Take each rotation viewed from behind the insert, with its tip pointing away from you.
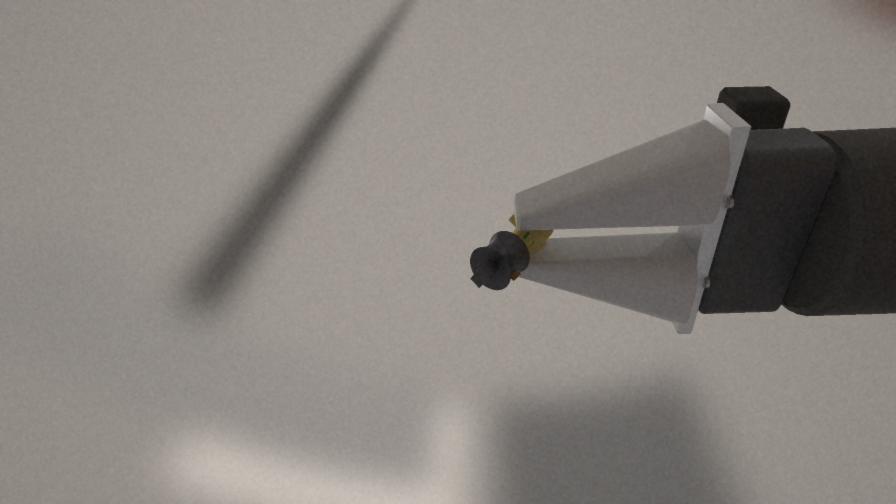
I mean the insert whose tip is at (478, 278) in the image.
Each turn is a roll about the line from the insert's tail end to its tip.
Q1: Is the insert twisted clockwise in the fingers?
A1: no
